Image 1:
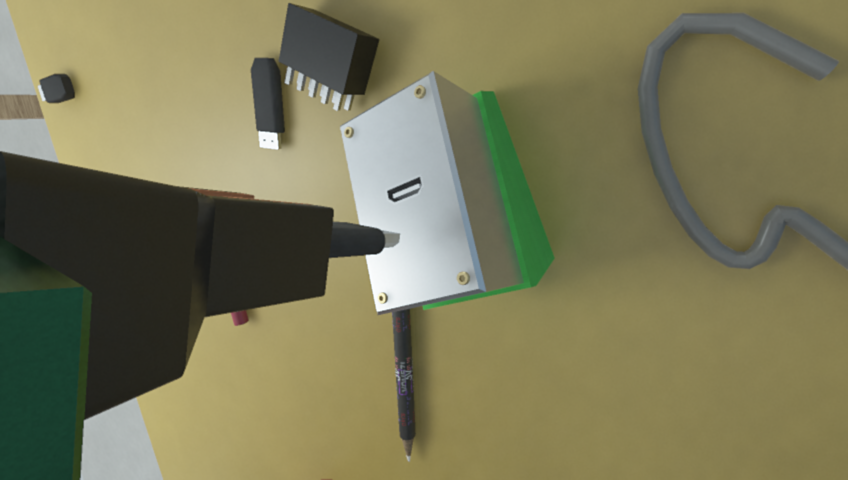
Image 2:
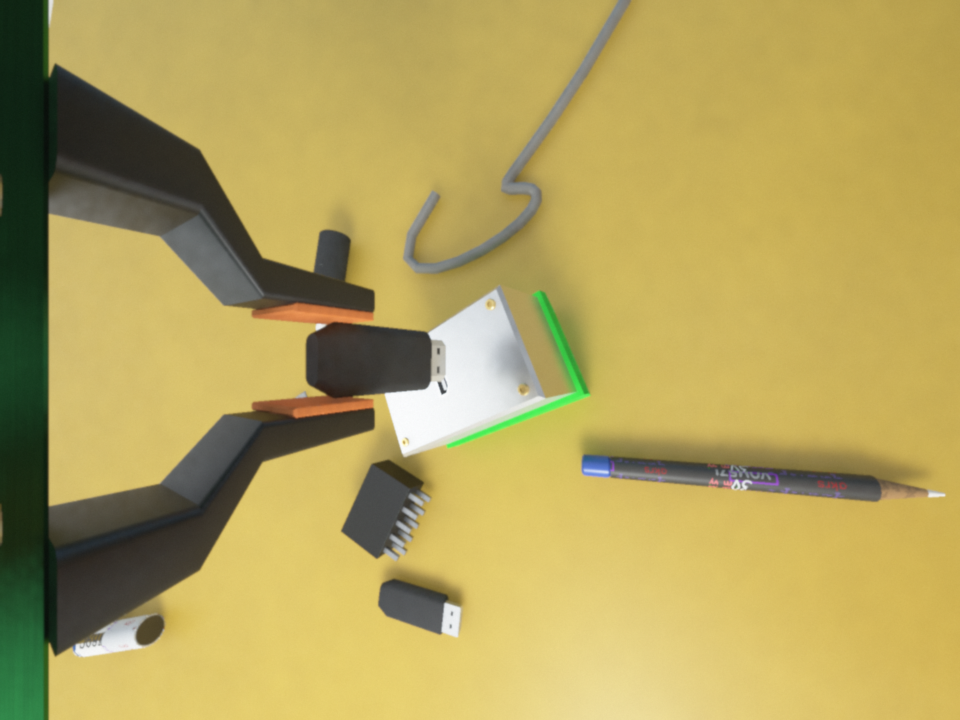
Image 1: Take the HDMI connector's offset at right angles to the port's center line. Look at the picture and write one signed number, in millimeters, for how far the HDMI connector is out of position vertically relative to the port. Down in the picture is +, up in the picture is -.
+15 mm
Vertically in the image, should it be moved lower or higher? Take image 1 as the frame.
Higher
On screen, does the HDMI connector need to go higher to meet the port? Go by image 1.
Yes
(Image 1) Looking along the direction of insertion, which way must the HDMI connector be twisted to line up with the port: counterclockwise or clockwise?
counterclockwise
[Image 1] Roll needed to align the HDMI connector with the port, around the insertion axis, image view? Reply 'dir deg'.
ccw 24
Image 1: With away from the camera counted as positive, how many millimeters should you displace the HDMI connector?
6 mm
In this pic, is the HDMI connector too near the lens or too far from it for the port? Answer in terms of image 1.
Too near
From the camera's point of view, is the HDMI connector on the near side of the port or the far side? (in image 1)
The near side.
